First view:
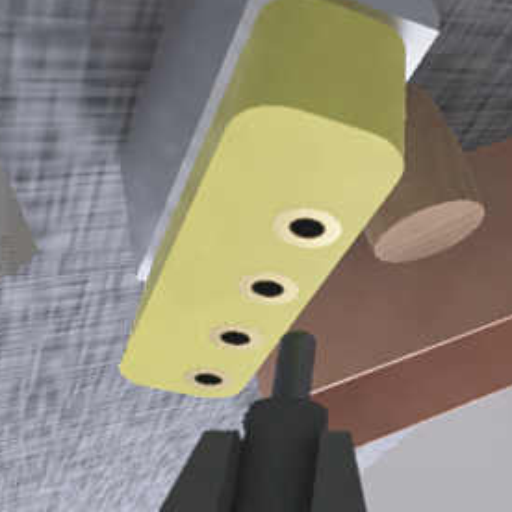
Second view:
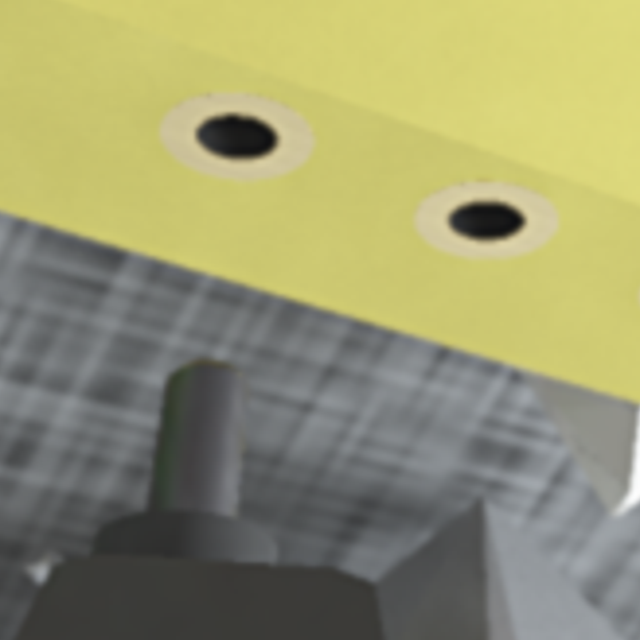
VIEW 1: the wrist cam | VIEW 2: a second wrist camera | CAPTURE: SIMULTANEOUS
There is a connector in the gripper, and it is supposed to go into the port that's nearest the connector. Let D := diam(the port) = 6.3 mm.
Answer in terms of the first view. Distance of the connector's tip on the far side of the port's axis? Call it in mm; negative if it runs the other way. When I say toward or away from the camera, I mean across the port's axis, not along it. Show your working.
The first view: leading end at (298,336), port at (307,228)
The second view: leading end at (209,372), port at (237,137)
Let g be the gap along the axis, d the offset away from the first view's camera, and s the offset to the right in the first view
s ≈ 1.0 mm
In the first view it looks 15.6 mm out along the axis: 0.83 g + 0.56 d = 15.6
In the second view it looks 0.5 mm across the axis (right is positive): 1.0 d + 0.09 s = 0.5
Solving: g = 18.5 mm, d = 0.4 mm
=> +0.4
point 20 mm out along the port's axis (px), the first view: (291,343)
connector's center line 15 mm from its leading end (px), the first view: (284,443)
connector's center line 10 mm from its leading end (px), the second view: (187,530)
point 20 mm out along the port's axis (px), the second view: (198,399)
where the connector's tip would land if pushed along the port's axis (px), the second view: (244,130)
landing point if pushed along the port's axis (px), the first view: (313,230)
